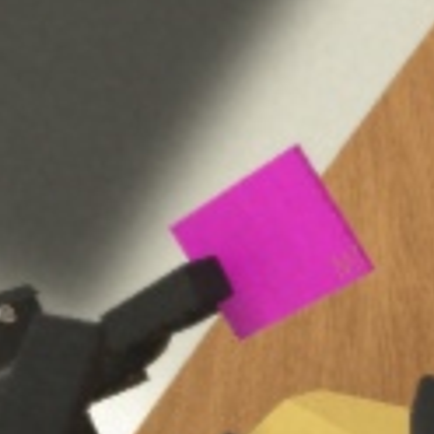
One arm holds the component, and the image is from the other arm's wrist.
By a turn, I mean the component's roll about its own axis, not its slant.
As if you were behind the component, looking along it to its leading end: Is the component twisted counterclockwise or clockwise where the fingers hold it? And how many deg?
10° clockwise
